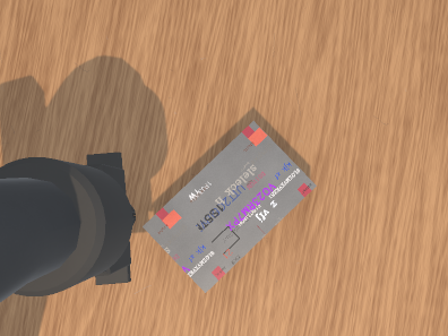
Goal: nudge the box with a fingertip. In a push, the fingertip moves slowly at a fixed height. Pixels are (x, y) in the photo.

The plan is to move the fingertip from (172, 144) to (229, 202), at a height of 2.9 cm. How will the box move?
It slides along with almost no turn.
